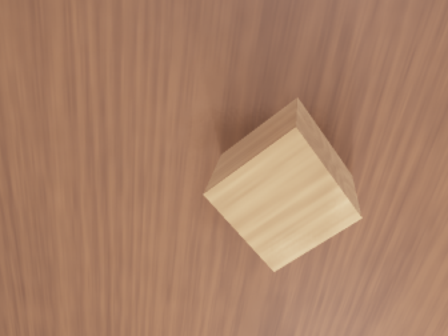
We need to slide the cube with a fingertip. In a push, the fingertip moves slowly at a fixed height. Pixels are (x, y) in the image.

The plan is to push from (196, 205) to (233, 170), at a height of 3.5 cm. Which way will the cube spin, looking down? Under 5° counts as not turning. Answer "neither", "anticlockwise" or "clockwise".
clockwise
